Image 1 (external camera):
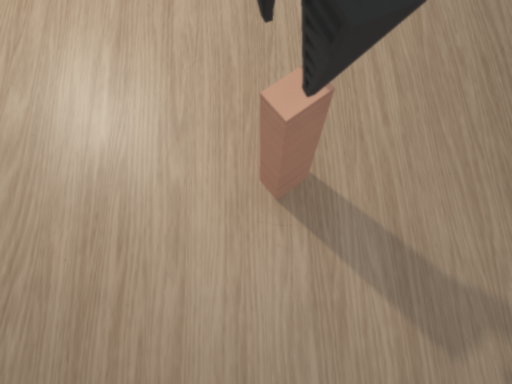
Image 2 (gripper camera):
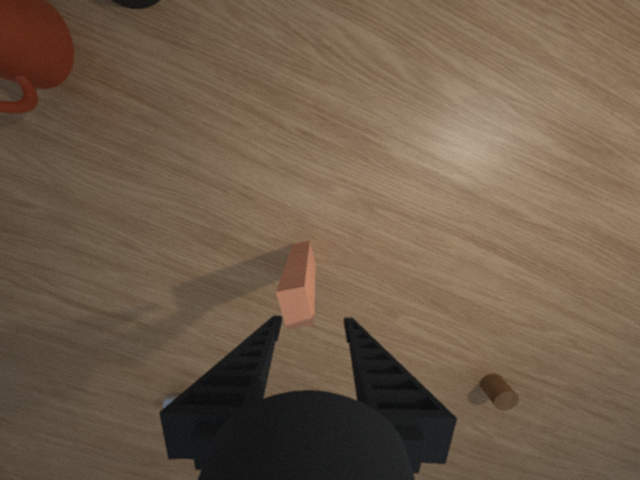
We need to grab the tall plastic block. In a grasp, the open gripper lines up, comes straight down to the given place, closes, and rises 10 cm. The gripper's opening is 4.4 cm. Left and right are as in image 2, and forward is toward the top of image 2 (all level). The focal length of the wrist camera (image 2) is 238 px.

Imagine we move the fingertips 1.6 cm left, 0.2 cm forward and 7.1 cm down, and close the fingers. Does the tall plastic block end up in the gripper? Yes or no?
Yes

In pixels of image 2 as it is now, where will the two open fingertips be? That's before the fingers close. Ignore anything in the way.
[277, 275] and [320, 276]

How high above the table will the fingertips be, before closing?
7.0 cm
